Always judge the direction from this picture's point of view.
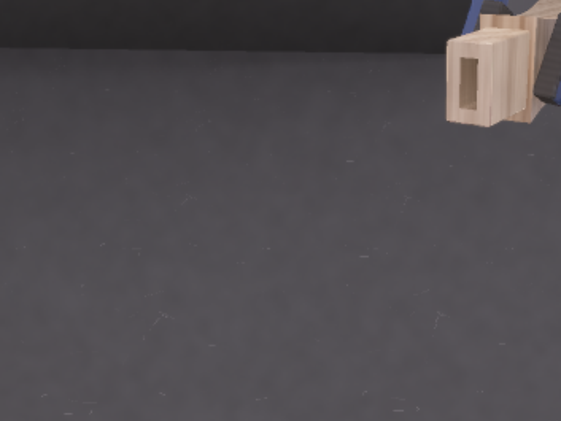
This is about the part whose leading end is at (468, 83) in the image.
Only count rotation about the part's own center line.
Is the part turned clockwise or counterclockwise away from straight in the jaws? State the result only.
Counterclockwise
